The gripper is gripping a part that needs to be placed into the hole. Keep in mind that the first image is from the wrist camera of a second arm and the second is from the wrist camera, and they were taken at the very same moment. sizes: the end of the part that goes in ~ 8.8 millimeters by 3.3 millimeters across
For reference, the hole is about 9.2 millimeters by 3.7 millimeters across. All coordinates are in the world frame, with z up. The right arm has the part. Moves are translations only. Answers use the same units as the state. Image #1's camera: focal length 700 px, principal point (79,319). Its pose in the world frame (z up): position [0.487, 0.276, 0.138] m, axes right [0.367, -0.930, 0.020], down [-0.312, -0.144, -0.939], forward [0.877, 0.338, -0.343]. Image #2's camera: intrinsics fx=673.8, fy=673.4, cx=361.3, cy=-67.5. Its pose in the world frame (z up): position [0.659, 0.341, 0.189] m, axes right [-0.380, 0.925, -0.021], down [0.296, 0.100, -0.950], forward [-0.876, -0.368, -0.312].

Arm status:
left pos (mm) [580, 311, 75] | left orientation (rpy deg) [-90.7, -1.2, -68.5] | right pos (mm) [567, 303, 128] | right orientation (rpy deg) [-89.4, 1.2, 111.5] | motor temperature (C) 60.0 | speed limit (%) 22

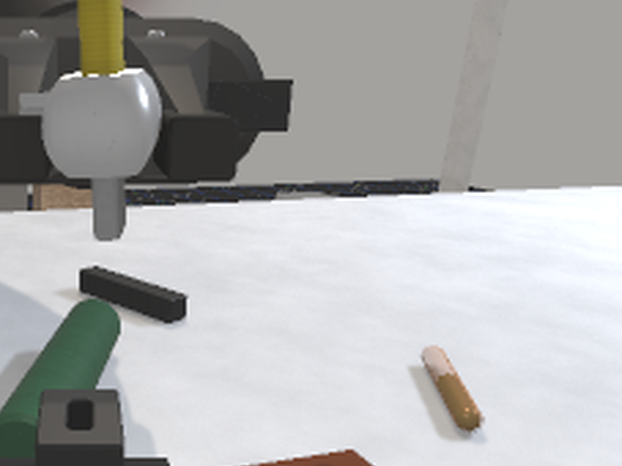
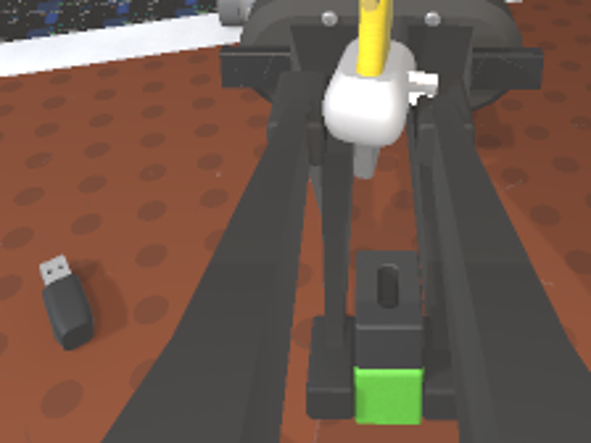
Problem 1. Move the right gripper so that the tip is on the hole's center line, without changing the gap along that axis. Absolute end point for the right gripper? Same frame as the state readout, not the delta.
[565, 307, 128]

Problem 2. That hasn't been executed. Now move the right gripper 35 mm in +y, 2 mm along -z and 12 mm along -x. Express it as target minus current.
[-12, 35, -2]
